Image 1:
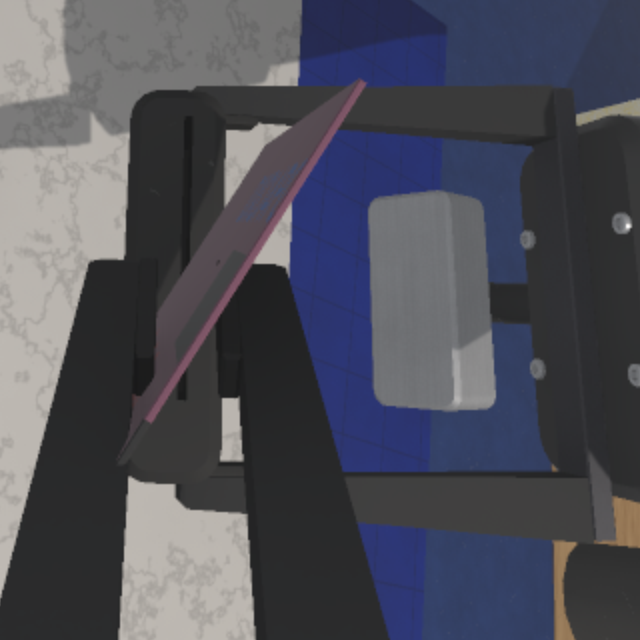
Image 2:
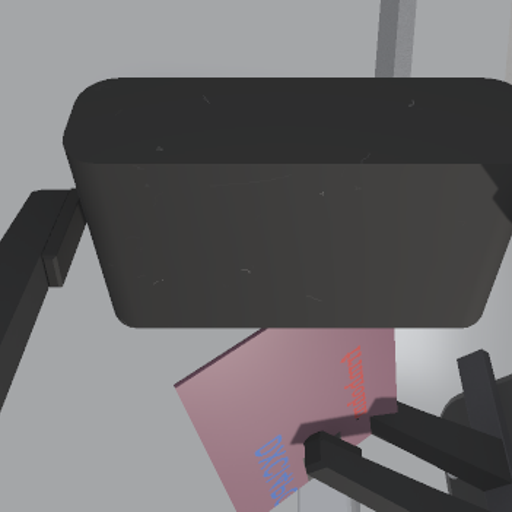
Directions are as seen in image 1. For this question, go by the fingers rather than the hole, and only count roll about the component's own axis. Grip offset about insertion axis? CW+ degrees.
+31.7°
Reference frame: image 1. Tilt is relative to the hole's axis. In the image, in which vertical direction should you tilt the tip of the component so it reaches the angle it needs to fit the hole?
Down
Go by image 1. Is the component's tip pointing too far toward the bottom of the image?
No
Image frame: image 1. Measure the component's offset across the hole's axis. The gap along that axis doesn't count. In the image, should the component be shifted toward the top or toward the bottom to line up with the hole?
Toward the top
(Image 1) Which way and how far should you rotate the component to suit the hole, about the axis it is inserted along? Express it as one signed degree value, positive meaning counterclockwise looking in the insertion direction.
+31.7°
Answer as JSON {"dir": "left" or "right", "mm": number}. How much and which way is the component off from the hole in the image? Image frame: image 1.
{"dir": "right", "mm": 1.0}
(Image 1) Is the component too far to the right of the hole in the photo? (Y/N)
Y
